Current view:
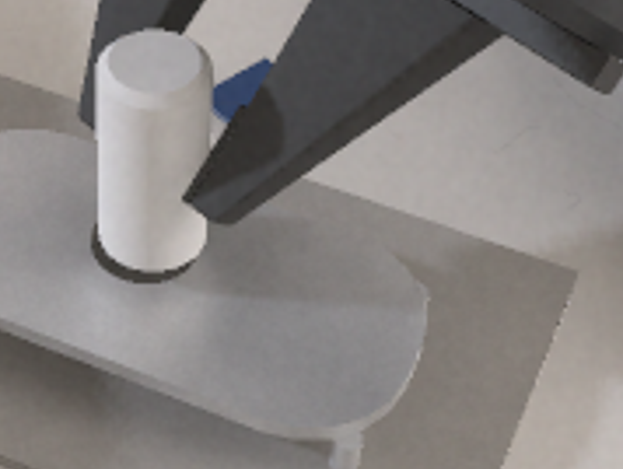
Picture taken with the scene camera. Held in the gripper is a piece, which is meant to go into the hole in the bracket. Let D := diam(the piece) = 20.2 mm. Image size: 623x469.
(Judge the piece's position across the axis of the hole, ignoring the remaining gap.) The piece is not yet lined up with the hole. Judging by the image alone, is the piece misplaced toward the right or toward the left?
Toward the right

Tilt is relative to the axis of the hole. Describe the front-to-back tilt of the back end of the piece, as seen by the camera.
Leaning away from the camera

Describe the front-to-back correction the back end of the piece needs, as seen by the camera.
Leaning toward the camera

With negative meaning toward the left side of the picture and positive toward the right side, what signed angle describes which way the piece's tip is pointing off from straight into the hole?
+2°

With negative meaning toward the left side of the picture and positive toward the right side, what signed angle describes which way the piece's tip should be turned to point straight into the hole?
-2°

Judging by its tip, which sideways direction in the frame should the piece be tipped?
Left
